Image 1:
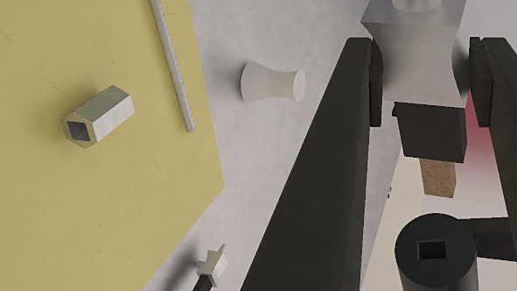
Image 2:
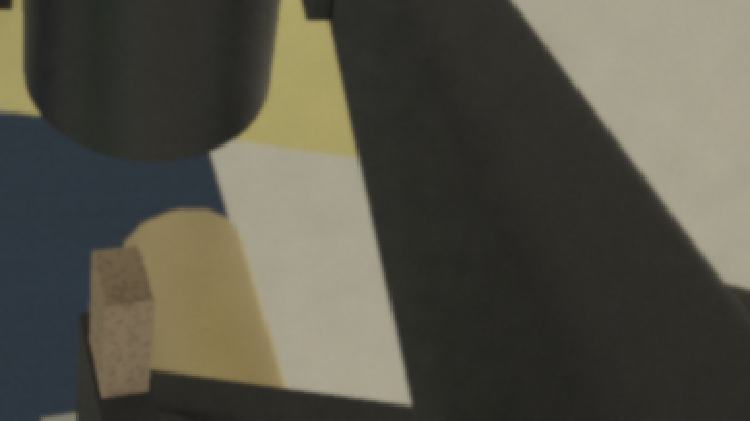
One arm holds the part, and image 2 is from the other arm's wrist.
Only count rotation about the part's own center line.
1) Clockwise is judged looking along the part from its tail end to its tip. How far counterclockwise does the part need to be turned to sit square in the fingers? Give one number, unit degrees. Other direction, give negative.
+14
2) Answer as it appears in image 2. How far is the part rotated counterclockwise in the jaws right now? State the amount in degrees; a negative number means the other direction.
+14
